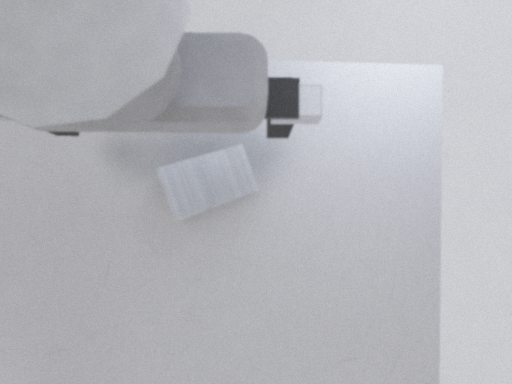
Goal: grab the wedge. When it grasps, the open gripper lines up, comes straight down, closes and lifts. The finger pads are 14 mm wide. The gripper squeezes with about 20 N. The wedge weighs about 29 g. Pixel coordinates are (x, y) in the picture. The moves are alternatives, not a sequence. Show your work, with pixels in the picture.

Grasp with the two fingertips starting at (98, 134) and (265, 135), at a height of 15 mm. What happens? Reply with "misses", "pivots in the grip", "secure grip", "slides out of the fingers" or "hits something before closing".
Way in: clear.
Between the pads: nothing. They close 5 mm to the side of it.
Answer: misses

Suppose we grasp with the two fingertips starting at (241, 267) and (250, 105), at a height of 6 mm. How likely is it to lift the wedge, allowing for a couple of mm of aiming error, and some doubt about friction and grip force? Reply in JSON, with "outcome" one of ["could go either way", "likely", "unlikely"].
Way in: clear.
The fingers overlap it by 7 mm from their tips.
They meet a corner or a slope.
That's too steep for friction to hold.
Answer: {"outcome": "unlikely"}
